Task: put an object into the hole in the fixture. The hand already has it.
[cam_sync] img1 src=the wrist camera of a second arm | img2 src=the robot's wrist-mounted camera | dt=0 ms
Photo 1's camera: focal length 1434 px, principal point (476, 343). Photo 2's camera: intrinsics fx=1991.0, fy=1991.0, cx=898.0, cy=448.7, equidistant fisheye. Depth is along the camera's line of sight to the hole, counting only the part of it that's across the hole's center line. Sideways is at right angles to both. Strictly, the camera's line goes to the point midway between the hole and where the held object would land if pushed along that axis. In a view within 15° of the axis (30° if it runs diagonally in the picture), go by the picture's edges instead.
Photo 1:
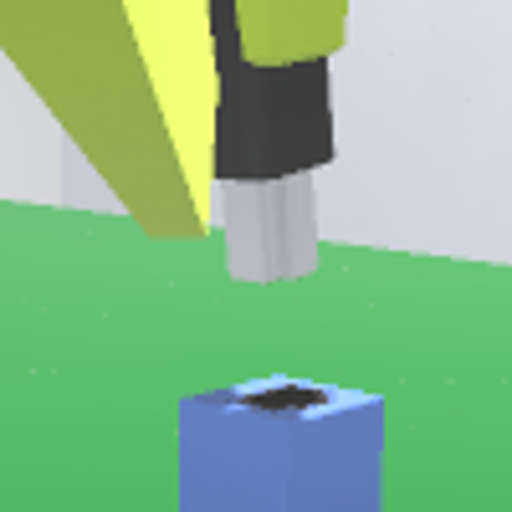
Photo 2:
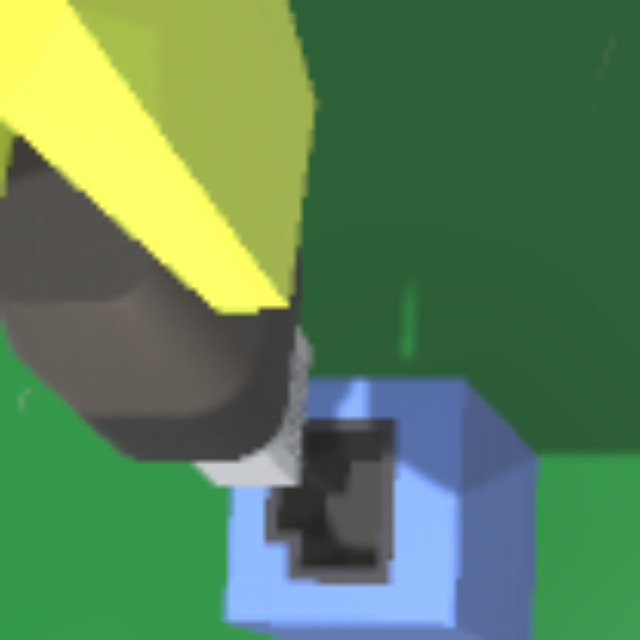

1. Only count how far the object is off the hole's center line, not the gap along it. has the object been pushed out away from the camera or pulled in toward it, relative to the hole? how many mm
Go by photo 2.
pushed out away from the camera, 2.8 mm
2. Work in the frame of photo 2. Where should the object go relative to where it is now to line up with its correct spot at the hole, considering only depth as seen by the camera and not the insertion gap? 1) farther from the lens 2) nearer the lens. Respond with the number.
2
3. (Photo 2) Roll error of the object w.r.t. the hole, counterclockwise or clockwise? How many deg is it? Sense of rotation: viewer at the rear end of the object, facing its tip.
0 degrees
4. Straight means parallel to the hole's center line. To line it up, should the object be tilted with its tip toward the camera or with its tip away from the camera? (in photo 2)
Tilt it 5° with its tip away from the camera.
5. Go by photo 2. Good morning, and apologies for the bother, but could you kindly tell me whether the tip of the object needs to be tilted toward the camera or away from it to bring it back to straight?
Away
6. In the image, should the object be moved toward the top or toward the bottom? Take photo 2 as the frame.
Bottom
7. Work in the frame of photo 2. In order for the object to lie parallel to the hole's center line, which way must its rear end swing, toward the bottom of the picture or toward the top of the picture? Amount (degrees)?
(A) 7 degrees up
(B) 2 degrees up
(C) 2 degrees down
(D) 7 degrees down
D
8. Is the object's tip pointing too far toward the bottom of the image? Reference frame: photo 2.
Yes
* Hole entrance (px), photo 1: (283, 397)
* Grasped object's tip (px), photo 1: (275, 271)
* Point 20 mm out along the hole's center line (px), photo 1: (285, 262)
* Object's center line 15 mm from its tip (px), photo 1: (266, 167)
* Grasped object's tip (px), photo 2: (265, 417)
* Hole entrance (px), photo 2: (341, 500)
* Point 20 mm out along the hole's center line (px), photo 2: (274, 460)
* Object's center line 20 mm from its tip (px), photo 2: (182, 318)
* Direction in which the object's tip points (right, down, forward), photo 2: [0.00, 0.33, 0.95]
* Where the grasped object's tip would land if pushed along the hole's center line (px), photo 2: (330, 459)
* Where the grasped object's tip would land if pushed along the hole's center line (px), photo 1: (273, 402)
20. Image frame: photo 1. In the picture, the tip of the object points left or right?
right
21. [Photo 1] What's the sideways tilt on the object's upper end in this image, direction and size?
Left, 5°
